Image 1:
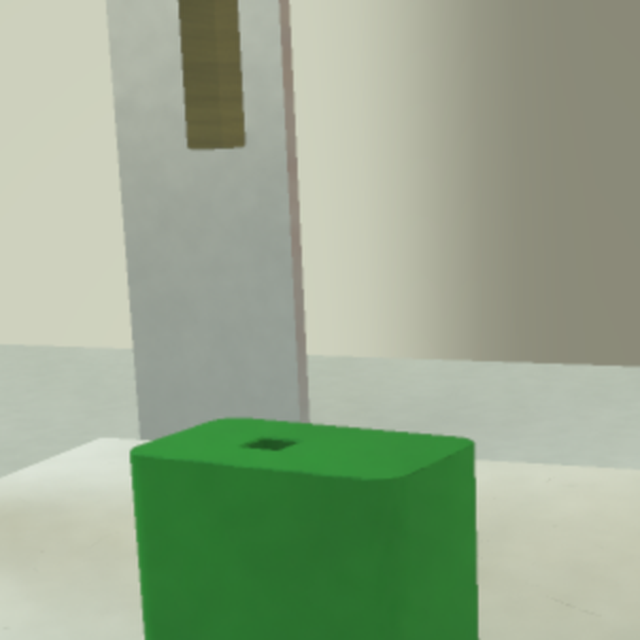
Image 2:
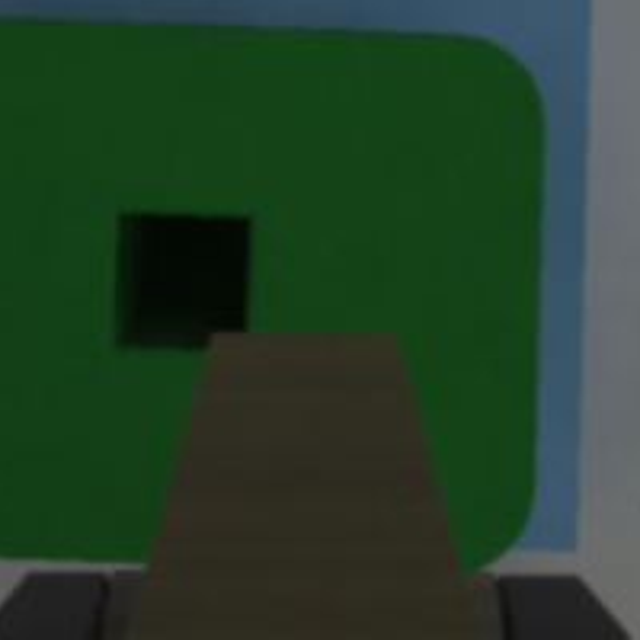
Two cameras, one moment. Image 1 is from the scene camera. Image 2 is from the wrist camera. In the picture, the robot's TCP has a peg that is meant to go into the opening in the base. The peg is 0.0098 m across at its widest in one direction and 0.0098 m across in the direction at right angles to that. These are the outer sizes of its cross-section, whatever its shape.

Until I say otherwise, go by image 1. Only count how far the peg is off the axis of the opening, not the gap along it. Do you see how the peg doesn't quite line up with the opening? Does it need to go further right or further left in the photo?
It needs to go further right.
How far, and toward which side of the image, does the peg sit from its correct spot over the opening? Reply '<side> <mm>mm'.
left 8.7mm
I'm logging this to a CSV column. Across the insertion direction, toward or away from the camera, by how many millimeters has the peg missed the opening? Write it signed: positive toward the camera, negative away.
-5.5
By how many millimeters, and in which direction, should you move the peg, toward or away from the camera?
5.5 mm toward the camera
